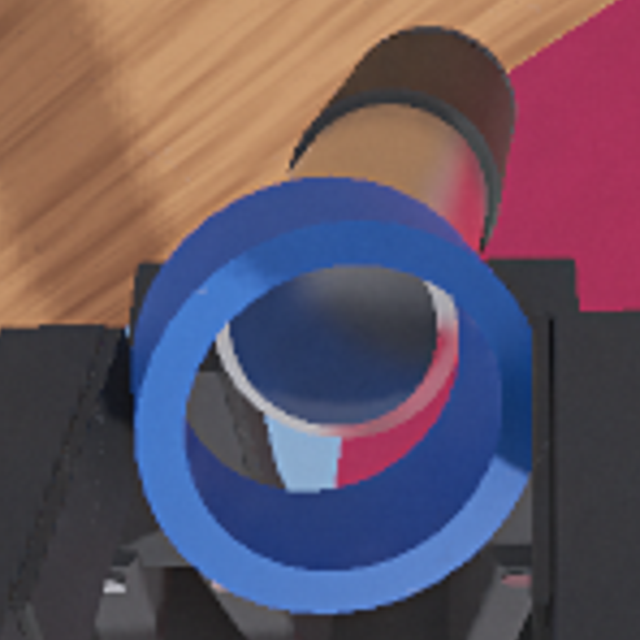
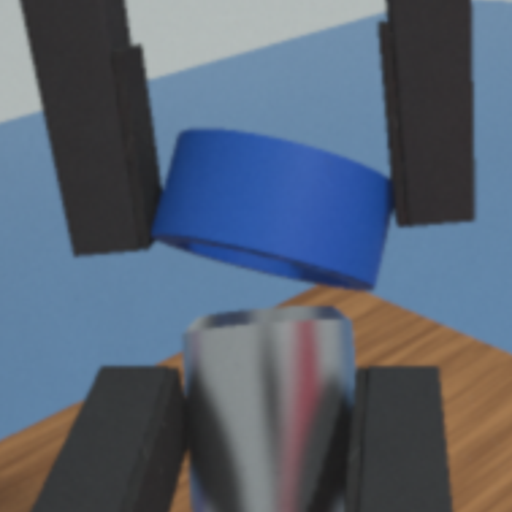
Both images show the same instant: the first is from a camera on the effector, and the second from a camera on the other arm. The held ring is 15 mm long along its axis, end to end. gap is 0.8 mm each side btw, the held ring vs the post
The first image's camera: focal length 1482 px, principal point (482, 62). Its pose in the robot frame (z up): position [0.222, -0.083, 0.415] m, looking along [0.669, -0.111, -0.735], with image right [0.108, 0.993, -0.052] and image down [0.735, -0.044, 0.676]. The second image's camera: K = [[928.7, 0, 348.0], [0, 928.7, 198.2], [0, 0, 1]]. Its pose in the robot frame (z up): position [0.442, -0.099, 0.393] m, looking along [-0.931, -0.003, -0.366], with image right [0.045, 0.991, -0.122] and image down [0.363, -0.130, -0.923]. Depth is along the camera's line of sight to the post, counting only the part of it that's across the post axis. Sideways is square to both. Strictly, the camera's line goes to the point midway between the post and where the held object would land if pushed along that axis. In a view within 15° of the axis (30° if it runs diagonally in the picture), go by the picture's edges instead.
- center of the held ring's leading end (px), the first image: (320, 355)
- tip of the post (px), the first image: (332, 327)
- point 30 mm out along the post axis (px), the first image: (266, 475)
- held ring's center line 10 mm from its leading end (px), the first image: (338, 398)
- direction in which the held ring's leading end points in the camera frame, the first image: [-0.25, -0.16, 0.96]
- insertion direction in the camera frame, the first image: [0.06, -0.17, 0.98]
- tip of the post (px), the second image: (266, 313)
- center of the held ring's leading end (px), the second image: (263, 264)
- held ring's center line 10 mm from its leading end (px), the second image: (280, 195)
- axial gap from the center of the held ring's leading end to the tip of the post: 7 mm
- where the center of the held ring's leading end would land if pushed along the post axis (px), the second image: (266, 313)
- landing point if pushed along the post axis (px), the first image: (332, 327)
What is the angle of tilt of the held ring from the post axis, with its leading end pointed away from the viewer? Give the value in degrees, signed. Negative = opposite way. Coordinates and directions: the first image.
+8
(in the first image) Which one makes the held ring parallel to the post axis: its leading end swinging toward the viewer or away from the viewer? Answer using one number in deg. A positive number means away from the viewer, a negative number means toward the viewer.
-8
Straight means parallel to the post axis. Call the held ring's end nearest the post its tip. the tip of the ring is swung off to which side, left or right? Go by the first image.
left
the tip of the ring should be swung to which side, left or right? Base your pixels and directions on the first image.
right
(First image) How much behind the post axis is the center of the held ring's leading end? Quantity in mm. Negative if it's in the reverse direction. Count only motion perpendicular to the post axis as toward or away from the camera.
0
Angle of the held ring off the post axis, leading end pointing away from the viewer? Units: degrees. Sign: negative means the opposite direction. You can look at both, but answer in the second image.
+3
